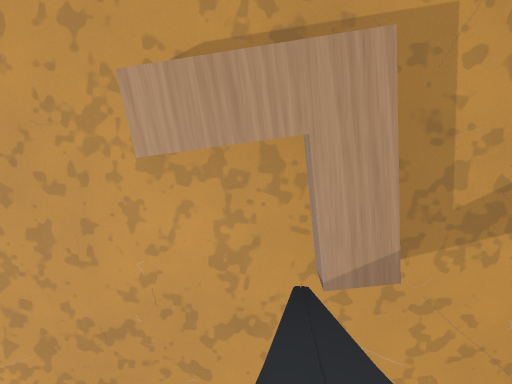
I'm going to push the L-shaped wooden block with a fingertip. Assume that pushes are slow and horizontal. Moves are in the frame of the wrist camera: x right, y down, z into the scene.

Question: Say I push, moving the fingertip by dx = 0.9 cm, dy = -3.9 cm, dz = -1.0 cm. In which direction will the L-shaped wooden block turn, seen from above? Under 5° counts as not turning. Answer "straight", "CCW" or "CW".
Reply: CCW
